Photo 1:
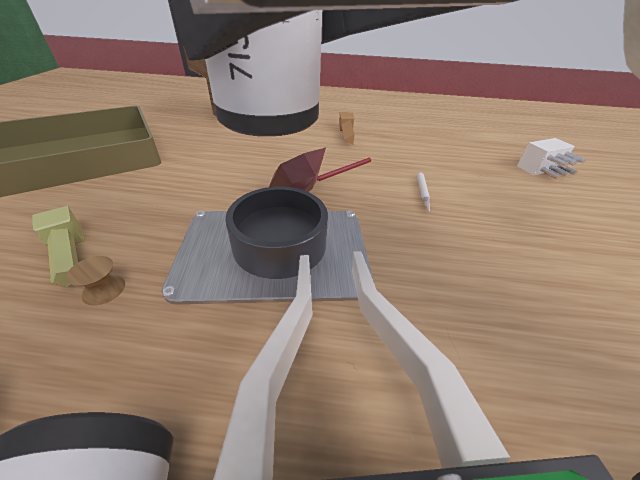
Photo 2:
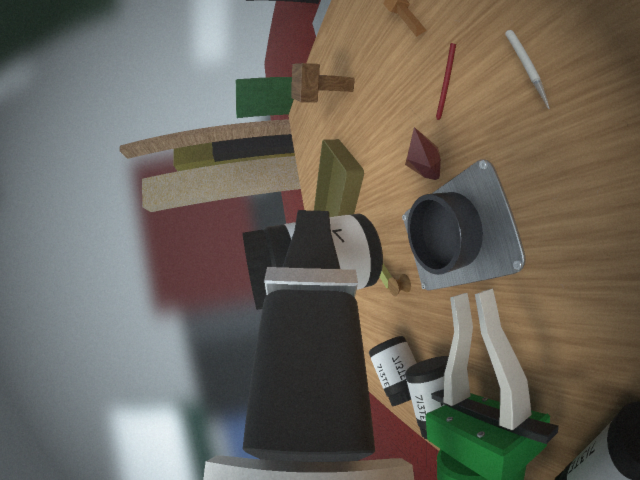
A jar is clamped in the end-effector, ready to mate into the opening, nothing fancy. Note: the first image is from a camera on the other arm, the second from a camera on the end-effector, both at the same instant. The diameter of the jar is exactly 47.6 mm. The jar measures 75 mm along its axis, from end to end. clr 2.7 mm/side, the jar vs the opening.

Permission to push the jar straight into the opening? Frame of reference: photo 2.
Yes. It's lined up and straight, so slide it straight in.
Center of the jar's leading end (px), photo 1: (268, 118)
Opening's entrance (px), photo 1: (277, 212)
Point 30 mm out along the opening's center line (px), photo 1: (274, 168)
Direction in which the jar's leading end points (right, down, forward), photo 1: [-0.04, 0.75, 0.66]
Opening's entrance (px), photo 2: (431, 234)
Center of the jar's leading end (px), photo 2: (365, 249)
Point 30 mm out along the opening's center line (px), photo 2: (399, 241)
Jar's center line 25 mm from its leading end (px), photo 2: (329, 256)
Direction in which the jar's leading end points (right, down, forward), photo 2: [0.94, -0.16, 0.30]
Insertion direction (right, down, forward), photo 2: [0.94, -0.16, 0.30]
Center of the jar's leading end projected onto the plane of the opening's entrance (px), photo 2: (430, 236)
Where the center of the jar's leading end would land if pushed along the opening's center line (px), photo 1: (276, 213)
